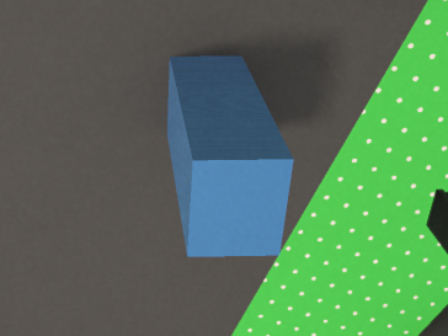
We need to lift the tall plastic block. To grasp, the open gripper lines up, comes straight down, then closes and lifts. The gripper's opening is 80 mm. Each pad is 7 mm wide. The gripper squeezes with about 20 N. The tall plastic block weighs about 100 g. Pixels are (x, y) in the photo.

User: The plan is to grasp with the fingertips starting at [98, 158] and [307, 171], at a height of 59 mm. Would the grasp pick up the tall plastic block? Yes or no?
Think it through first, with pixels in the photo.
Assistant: Way in: clear.
The fingers overlap it by 30 mm from their tips.
Width at the pads: 34 mm
Once gripped, the pads press on it head-on.
Weight: about 100 g
Center of mass: [217, 143], 2 mm horizontally from the middle of where it's gripped
The pads can hold that.
Answer: Yes
